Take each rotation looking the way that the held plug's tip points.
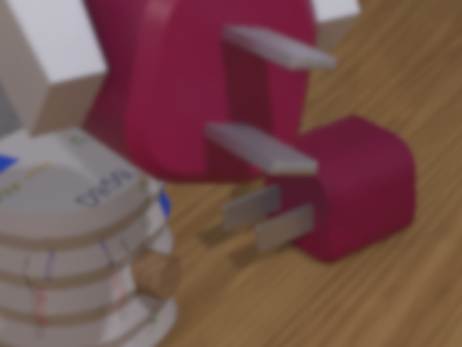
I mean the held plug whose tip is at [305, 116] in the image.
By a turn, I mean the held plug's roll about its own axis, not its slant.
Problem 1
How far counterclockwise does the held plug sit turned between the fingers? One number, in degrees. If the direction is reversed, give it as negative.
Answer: +17
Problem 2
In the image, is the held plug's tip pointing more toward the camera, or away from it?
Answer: Toward
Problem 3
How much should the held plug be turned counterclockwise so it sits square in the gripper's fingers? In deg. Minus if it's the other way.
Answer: -17
